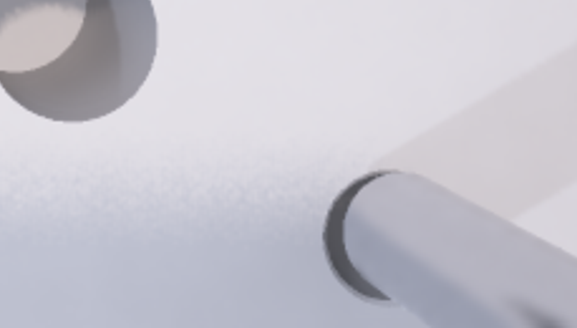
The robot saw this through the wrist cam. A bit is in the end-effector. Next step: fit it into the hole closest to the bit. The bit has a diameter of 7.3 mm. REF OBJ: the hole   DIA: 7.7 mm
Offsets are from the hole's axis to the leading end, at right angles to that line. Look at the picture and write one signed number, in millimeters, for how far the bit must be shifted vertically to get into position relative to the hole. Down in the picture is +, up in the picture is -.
+1 mm
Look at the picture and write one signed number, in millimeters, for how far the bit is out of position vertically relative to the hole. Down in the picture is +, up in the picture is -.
-1 mm
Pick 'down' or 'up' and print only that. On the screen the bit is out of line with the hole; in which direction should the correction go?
down
